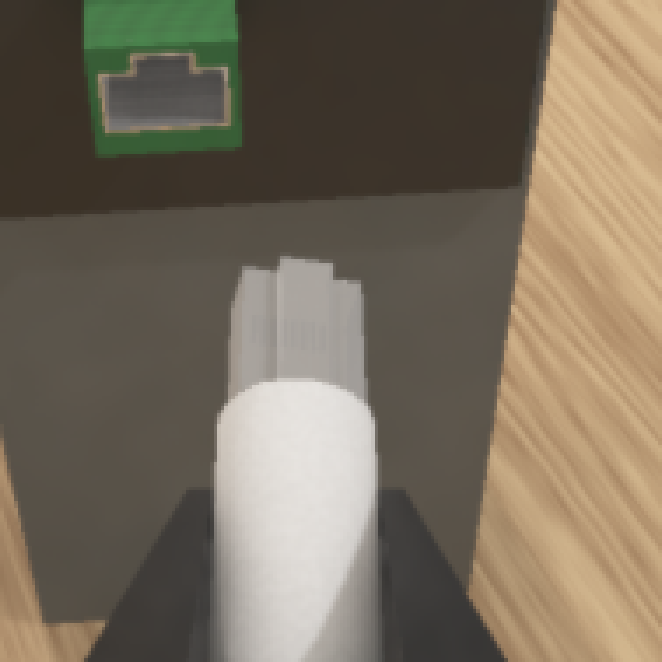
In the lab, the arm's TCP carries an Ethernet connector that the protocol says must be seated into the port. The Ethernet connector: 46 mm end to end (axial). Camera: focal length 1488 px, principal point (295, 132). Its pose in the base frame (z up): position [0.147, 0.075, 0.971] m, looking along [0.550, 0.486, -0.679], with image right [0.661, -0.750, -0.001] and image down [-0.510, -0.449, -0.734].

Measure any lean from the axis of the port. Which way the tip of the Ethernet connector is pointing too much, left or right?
It points too much to the right.
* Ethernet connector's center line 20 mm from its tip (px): (295, 469)
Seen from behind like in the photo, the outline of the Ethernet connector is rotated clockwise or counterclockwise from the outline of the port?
clockwise
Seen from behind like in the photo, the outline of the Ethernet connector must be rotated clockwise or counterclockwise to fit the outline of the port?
counterclockwise
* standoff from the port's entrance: 17.2 mm
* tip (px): (295, 294)
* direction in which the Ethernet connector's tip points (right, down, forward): [0.00, -0.69, 0.72]
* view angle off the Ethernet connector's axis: 50.2°
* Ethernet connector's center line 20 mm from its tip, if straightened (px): (315, 466)
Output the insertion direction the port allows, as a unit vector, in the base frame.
[0.69, 0.72, 0.00]
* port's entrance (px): (165, 99)
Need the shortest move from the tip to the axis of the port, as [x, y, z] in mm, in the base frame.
[-8.5, 8.1, 11.3]
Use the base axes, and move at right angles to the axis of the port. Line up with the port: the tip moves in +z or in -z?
+z
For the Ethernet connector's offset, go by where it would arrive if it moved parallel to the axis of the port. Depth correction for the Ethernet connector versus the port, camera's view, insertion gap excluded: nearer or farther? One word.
nearer
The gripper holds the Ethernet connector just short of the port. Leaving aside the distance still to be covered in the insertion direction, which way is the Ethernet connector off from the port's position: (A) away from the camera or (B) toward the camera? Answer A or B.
A
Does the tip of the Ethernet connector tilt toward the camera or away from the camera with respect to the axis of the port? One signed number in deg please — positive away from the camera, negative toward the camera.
-1.1
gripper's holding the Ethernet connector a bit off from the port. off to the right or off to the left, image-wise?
to the right
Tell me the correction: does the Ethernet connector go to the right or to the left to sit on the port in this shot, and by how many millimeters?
To the left, 11.5 millimeters
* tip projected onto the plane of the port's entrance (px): (281, 173)
